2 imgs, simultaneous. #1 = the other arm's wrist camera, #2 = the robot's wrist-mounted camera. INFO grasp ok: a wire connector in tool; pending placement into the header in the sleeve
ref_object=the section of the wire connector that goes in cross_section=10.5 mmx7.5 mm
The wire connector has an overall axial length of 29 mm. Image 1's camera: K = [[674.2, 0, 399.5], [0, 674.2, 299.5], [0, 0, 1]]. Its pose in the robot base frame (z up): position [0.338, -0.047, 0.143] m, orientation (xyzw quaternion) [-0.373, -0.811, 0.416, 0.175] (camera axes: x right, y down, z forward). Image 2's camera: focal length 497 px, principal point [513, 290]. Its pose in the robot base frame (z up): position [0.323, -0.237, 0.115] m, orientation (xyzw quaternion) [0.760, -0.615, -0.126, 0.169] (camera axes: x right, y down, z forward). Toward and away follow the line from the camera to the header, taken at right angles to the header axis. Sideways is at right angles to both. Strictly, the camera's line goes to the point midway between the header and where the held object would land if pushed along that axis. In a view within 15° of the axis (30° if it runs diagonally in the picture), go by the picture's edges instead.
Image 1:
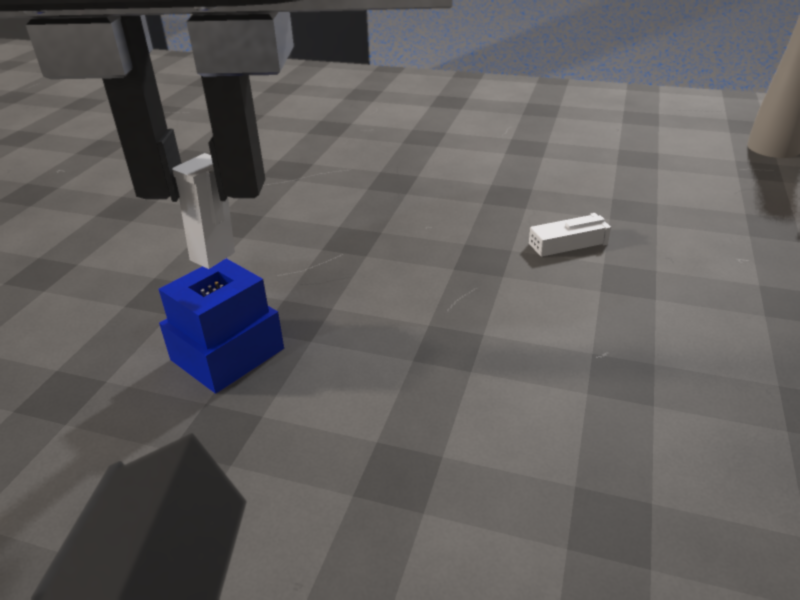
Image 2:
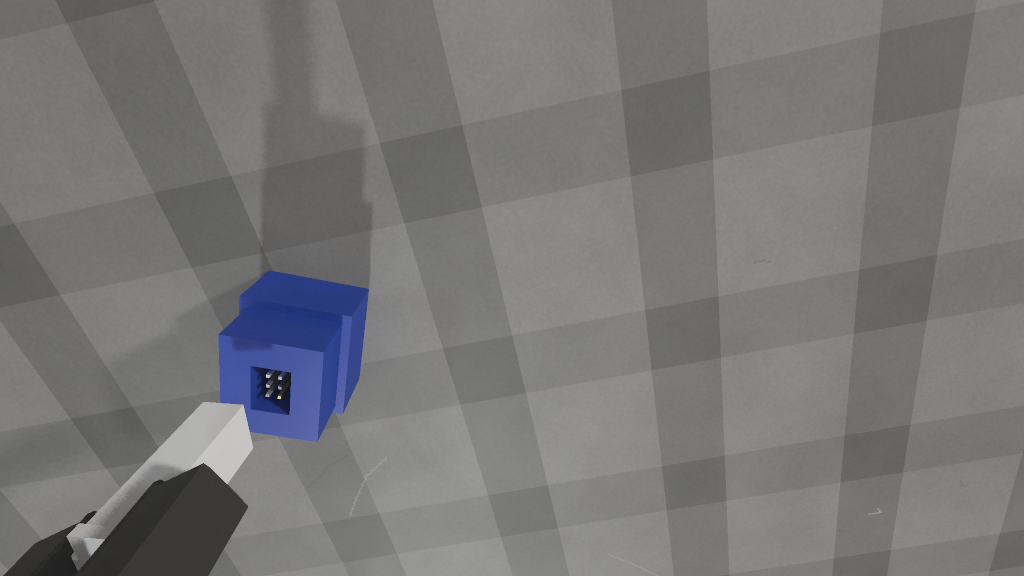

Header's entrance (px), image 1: [211, 283]
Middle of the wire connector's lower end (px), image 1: [212, 257]
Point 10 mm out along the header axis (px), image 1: [204, 255]
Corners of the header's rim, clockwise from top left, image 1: [187, 287], [218, 271], [234, 280], [203, 297]
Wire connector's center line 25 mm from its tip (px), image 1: [201, 179]
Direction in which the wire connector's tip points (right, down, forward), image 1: [-0.04, 0.80, 0.60]
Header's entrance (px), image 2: [270, 391]
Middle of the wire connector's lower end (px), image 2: [229, 424]
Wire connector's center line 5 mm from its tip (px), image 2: [214, 443]
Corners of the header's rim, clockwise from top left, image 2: [250, 365], [291, 372], [289, 415], [250, 409]
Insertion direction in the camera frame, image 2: [-0.02, -0.41, 0.91]
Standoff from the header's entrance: 10.5 mm
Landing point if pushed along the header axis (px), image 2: [255, 391]
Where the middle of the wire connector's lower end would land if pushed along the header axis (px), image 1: [219, 286]
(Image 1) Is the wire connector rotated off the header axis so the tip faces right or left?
Left
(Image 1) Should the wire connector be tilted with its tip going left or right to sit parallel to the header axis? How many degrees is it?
Right, 4 deg
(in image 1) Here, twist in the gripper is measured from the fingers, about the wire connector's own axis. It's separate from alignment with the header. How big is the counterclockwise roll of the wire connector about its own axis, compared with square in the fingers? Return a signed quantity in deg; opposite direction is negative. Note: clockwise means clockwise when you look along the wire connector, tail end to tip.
-31
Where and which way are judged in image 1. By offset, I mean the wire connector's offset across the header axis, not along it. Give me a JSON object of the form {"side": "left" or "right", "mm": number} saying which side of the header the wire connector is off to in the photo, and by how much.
{"side": "right", "mm": 2.2}
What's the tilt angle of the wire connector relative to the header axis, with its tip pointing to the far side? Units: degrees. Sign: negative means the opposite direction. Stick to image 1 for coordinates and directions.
2
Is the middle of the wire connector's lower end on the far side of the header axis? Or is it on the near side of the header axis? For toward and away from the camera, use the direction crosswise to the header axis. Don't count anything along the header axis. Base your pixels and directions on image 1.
Near side
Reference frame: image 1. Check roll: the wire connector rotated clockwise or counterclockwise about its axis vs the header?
Counterclockwise
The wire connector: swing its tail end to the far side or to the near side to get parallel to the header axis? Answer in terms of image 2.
Near side
